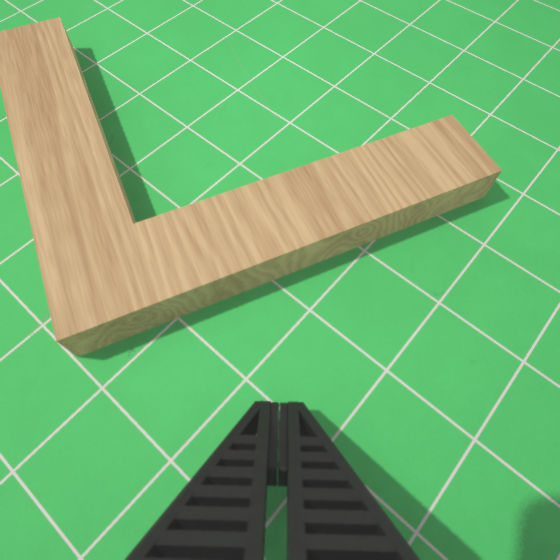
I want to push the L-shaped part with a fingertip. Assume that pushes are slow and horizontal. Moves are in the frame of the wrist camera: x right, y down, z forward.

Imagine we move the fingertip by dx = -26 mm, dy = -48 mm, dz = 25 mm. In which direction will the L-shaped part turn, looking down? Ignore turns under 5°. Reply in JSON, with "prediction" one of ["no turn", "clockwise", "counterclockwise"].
{"prediction": "no turn"}

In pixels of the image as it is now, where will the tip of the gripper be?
(200, 242)
